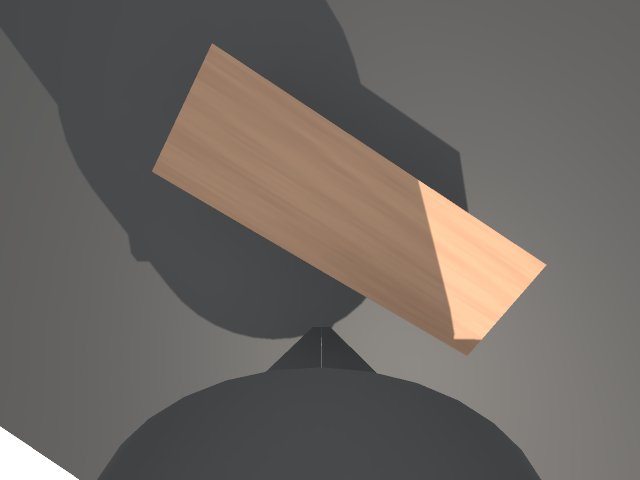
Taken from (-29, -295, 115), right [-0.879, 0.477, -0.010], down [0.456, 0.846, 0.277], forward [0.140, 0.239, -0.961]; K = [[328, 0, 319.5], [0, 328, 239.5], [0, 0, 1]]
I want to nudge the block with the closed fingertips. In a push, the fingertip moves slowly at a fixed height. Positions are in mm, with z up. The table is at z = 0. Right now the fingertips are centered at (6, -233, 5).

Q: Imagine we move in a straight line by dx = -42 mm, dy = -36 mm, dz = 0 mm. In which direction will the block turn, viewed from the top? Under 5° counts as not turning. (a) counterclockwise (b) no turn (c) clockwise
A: a
